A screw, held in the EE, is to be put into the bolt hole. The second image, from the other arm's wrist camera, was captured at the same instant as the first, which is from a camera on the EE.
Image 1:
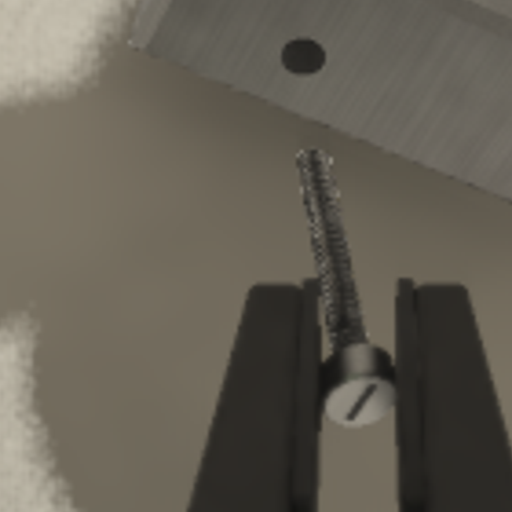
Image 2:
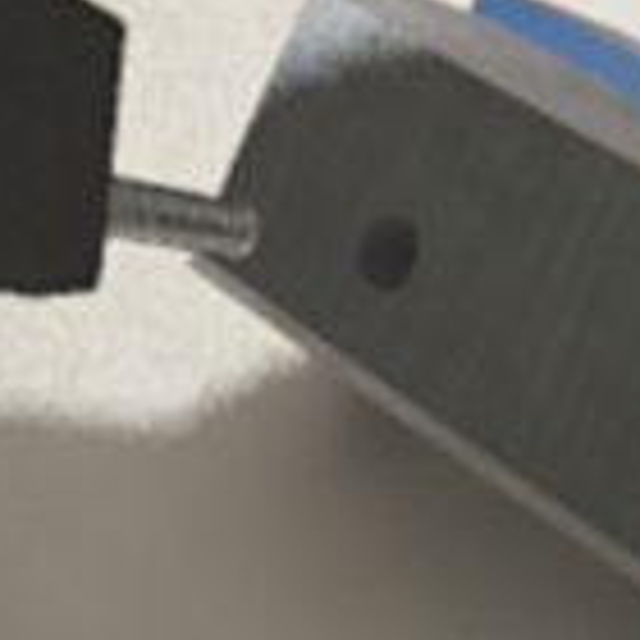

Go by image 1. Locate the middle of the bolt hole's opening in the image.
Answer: [303, 57]
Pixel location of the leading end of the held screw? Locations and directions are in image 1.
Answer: [312, 159]
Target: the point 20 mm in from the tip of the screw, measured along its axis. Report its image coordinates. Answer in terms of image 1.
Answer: [352, 357]
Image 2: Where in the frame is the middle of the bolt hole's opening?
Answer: [387, 251]
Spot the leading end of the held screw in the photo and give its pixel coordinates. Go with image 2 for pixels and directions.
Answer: [235, 230]
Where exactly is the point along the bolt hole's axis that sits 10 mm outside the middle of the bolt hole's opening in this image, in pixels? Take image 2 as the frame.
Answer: [260, 219]
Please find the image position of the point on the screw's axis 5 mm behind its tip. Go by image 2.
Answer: [176, 218]
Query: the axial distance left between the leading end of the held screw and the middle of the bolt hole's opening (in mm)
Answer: 13.2 mm
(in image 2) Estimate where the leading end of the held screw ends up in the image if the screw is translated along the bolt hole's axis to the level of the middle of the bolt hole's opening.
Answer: [405, 272]
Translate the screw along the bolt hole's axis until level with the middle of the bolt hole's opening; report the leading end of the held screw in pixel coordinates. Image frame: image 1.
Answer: [317, 67]
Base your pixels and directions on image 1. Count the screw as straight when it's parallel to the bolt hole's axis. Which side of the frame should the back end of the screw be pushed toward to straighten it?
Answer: Left
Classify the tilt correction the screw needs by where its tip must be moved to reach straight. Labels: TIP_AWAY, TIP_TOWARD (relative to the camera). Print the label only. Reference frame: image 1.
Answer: TIP_AWAY
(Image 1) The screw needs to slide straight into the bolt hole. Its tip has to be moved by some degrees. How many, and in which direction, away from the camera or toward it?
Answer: 3.4 degrees, away from the camera.
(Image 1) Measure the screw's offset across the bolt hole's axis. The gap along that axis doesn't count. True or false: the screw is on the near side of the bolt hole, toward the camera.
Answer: False
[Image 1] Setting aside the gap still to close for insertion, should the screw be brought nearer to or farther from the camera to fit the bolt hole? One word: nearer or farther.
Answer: nearer
